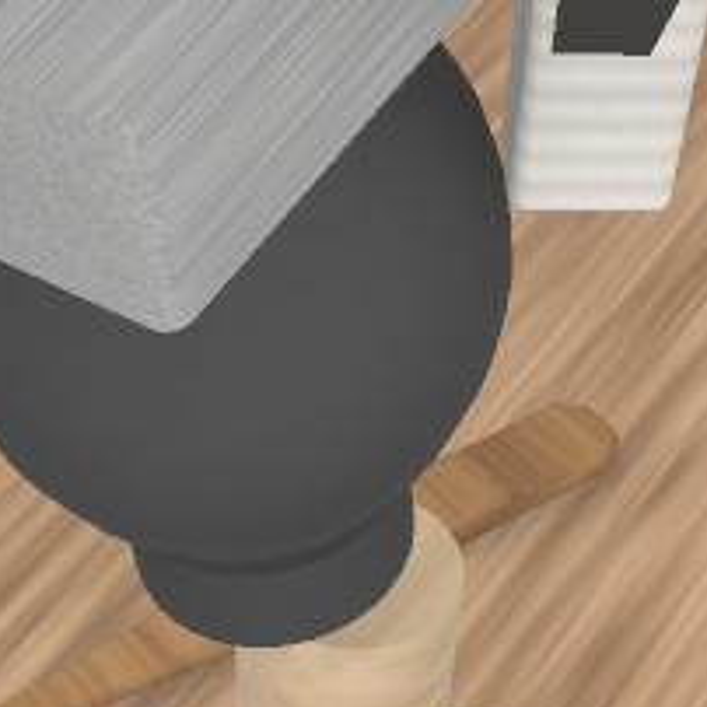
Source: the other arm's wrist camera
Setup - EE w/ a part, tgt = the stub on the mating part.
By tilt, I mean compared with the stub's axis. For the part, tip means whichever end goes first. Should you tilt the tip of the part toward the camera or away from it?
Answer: toward
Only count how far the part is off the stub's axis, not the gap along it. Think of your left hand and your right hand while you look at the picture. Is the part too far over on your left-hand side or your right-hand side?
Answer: It's too far over on the left-hand side.
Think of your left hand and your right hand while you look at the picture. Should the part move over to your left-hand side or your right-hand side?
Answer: It should move over to the right-hand side.
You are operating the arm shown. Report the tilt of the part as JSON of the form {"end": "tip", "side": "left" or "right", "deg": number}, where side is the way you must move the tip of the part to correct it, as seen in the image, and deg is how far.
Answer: {"end": "tip", "side": "left", "deg": 8}
